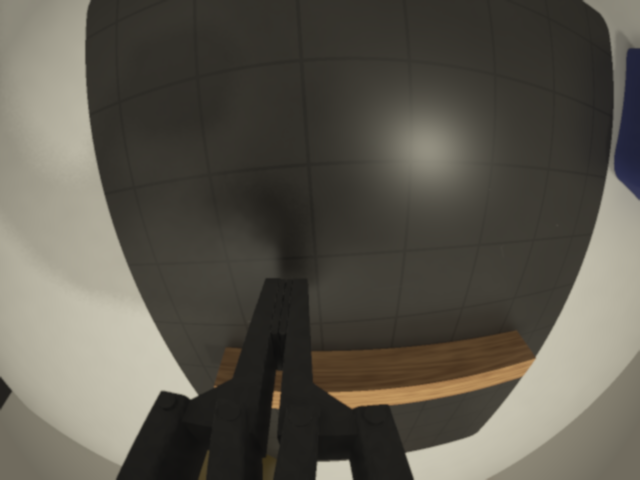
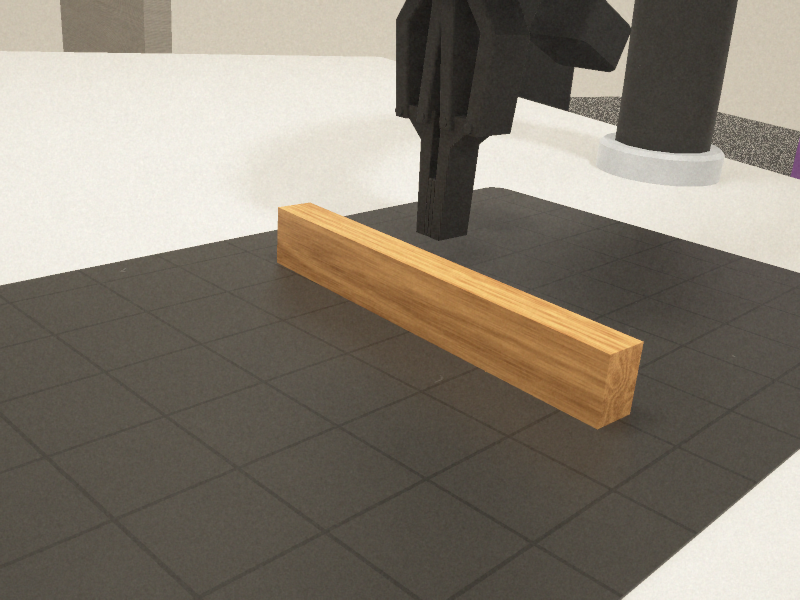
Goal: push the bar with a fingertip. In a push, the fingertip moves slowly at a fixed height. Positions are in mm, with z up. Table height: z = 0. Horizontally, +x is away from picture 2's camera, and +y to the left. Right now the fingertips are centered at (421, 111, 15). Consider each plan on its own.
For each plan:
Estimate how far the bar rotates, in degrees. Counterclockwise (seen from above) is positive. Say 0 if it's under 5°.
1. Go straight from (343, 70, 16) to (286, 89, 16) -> -17
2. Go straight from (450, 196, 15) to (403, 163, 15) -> 0
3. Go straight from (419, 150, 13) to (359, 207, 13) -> 36
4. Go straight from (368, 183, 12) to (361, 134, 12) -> -11
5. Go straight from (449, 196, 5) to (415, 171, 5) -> 0
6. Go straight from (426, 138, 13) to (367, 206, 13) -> 33
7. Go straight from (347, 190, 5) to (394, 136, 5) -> -22
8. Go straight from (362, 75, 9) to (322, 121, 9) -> -20
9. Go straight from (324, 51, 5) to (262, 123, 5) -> -37
